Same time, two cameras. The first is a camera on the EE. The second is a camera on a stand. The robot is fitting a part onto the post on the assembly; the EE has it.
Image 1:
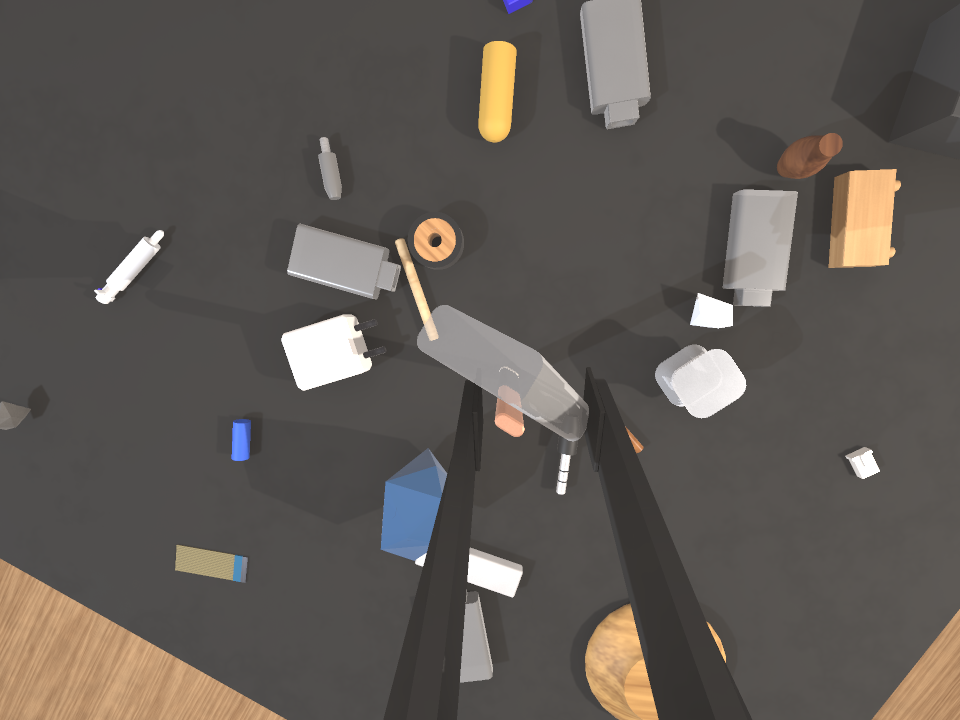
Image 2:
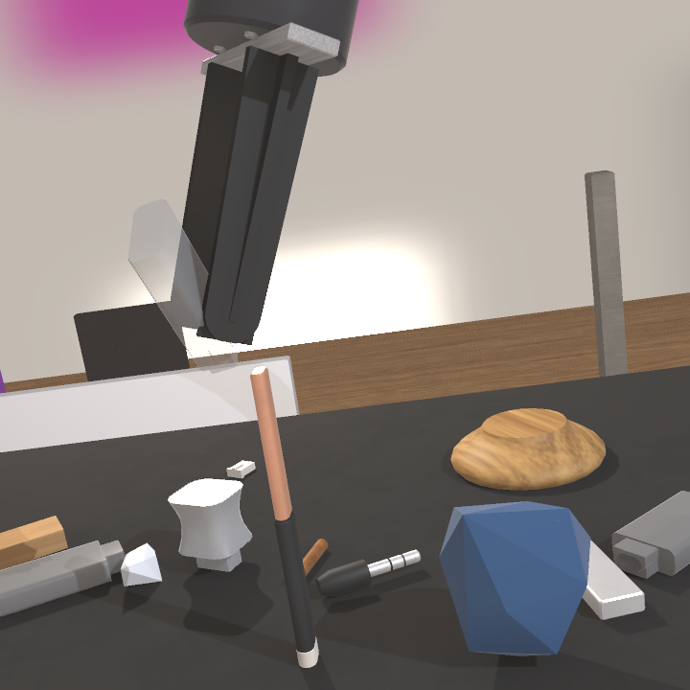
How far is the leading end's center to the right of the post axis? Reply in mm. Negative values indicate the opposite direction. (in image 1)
16.0

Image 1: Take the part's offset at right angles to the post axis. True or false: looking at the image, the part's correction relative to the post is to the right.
False

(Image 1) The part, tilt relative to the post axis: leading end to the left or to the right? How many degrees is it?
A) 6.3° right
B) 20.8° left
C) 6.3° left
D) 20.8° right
D

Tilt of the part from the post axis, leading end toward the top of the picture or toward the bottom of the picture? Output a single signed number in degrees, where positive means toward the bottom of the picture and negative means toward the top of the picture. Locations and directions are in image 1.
23.4

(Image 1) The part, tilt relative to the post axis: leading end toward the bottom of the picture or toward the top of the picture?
Down

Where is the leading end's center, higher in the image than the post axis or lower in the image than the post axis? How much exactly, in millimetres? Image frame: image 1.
Higher, 8.0 mm

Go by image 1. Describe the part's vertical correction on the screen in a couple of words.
Move it down

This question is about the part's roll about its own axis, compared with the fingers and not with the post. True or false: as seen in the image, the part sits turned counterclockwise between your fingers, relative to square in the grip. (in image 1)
False

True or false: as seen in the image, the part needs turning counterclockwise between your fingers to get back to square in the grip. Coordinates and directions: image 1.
True
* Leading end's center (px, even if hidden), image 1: [552, 409]
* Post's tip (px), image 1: [509, 425]
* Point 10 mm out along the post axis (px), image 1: [509, 432]
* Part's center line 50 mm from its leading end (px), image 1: [504, 373]
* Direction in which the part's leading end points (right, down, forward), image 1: [0.41, 0.30, 0.86]
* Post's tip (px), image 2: [258, 370]
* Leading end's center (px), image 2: [225, 355]
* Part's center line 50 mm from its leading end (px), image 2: [172, 269]
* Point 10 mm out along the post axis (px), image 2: [254, 346]
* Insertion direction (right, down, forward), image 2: [0.14, 0.96, 0.24]
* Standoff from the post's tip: 5.6 mm
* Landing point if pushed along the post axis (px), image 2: [227, 368]
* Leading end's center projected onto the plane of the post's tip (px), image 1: [550, 406]

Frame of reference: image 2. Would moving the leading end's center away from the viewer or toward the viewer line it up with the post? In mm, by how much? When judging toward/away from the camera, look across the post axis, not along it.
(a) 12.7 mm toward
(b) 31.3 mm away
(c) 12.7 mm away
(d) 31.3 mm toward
a

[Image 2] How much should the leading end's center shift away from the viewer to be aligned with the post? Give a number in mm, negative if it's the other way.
-12.7
